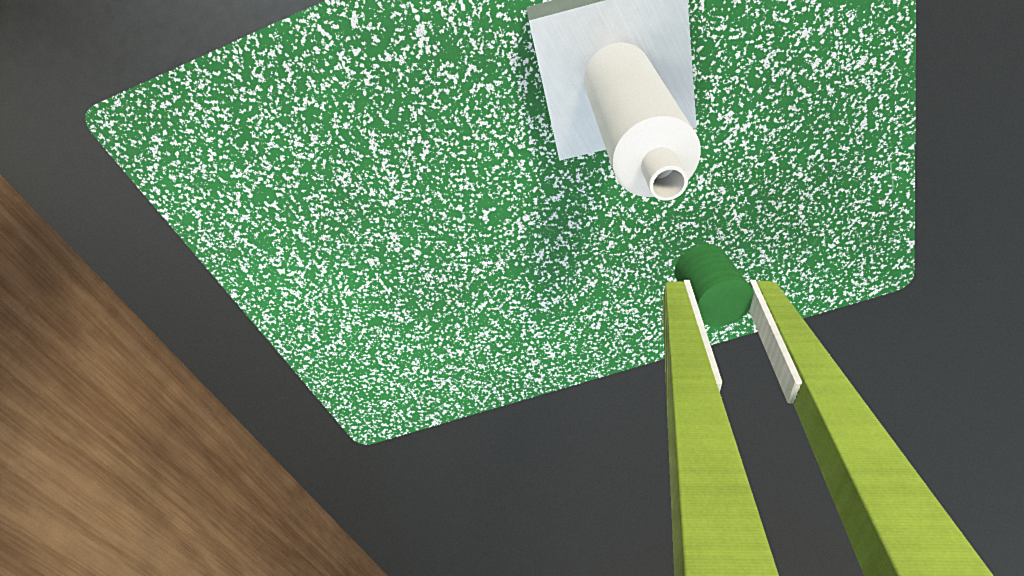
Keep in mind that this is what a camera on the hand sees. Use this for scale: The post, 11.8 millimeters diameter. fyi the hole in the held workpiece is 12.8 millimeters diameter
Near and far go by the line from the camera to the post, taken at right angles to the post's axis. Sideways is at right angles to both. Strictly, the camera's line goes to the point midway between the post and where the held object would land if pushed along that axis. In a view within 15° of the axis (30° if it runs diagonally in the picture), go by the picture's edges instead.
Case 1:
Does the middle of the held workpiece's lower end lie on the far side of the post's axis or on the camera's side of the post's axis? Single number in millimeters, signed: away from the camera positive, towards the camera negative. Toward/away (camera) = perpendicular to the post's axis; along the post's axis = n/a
17

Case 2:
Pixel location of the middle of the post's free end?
(668, 183)

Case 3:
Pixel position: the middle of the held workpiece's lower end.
(700, 266)

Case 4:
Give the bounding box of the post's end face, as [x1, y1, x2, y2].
[649, 166, 688, 200]

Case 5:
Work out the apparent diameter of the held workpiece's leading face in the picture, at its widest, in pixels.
56

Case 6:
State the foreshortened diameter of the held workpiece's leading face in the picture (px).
41

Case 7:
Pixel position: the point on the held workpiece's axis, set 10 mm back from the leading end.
(713, 285)

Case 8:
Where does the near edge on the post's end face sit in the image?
(661, 168)

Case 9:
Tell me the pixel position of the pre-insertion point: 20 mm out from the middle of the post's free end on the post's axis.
(684, 217)

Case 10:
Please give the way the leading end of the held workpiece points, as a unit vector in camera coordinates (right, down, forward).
[-0.13, -0.58, 0.80]

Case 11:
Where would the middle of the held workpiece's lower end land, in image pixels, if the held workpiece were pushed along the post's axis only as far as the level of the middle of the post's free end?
(682, 228)
